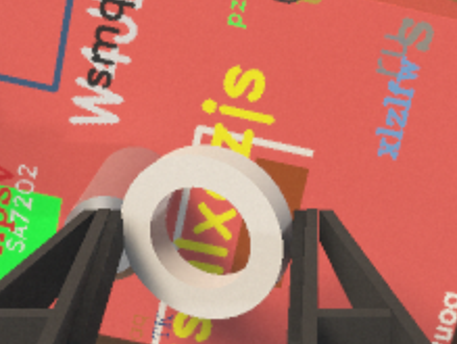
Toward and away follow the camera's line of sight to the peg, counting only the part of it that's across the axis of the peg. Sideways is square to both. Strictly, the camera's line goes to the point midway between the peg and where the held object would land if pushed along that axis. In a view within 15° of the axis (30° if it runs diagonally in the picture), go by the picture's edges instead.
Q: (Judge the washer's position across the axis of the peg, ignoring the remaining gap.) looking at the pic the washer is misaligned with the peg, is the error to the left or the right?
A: to the right
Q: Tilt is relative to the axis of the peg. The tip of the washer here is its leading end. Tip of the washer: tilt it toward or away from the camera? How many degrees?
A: Away, 9°
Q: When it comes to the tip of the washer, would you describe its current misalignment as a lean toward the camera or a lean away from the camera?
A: Toward
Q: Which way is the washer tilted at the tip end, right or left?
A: Right
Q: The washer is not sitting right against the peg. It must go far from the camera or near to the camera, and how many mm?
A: Far from the camera, by 10.8 mm.
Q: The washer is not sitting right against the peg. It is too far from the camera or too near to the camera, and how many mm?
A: Too near to the camera, by 10.8 mm.
